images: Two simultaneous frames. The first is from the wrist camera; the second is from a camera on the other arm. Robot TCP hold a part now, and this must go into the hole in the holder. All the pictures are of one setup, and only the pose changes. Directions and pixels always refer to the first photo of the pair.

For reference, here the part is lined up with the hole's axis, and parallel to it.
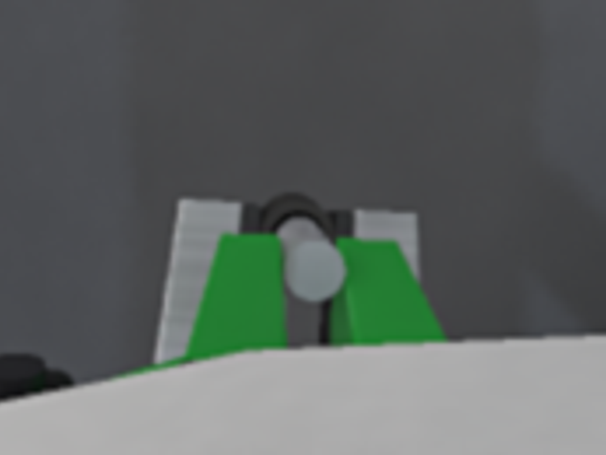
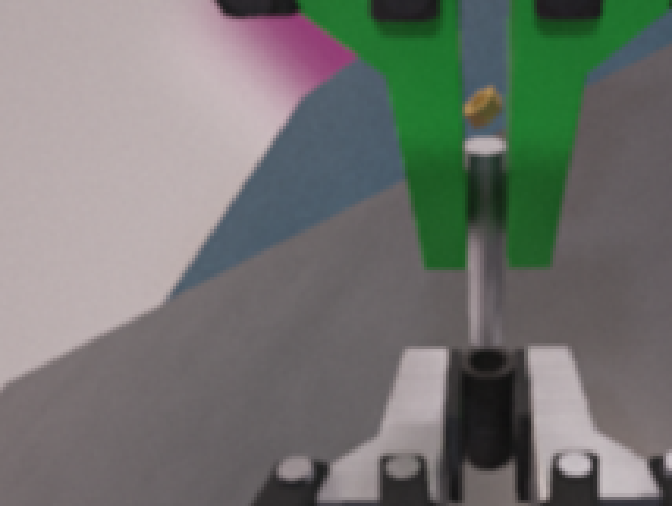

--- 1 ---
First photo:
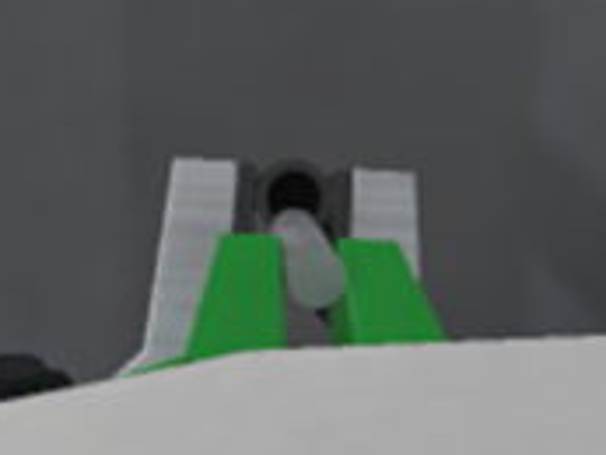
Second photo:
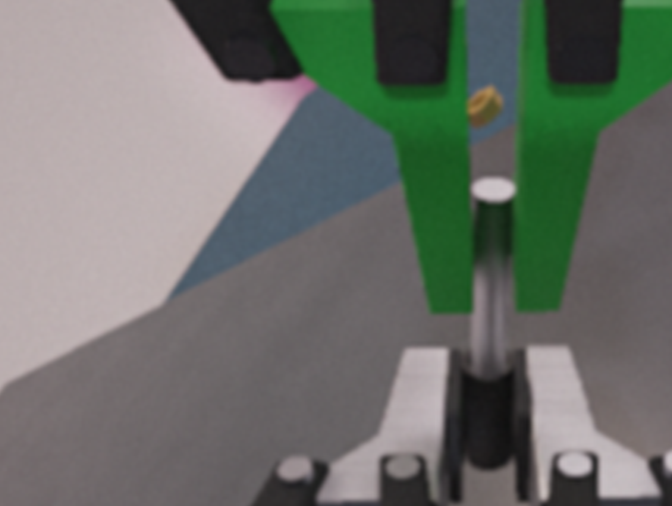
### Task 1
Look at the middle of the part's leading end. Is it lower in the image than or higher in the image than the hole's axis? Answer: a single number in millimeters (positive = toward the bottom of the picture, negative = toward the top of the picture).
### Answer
4.2
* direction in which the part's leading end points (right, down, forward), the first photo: [-0.07, -0.02, 1.00]

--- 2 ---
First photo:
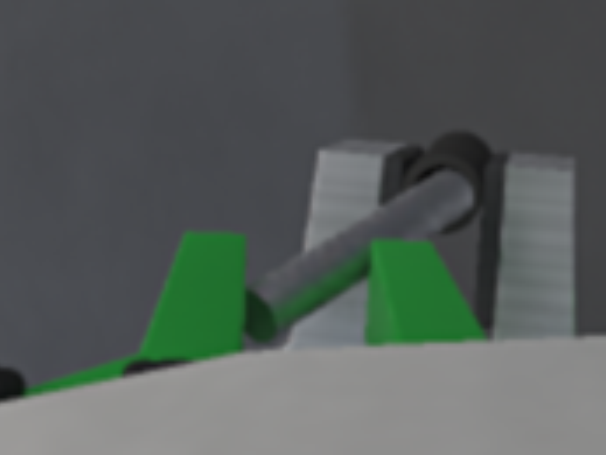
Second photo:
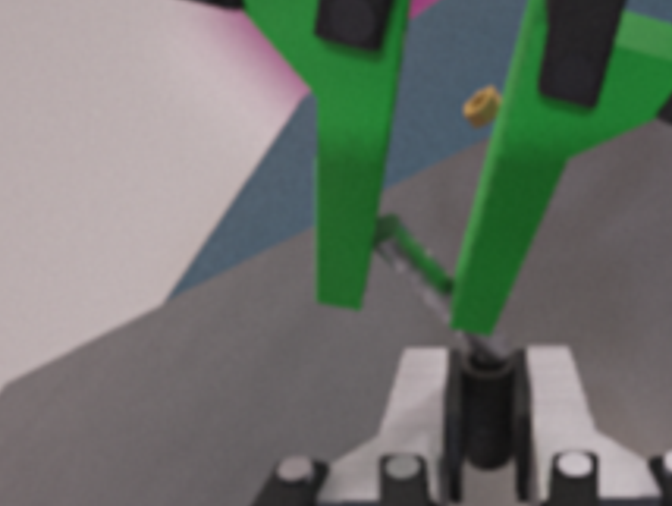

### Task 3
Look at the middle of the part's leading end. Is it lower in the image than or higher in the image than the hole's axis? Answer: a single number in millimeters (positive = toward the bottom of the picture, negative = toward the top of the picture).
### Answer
-0.5
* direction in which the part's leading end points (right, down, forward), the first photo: [0.65, -0.30, 0.70]

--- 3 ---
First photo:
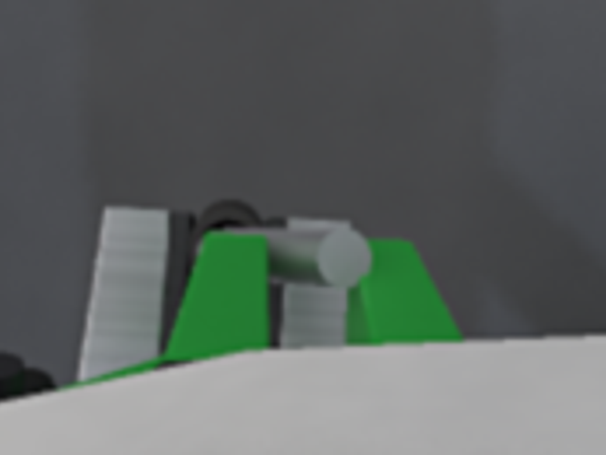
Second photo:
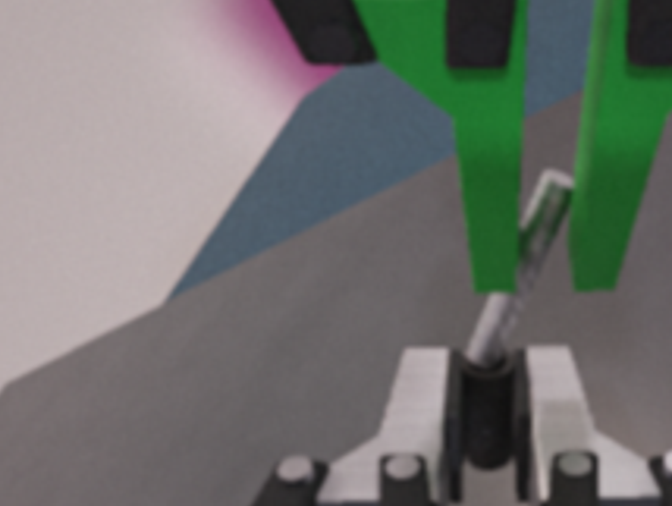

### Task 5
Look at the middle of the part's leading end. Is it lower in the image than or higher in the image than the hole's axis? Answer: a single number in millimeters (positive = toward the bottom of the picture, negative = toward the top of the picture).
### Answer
0.6
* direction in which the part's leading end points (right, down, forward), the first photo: [-0.41, 0.10, 0.91]
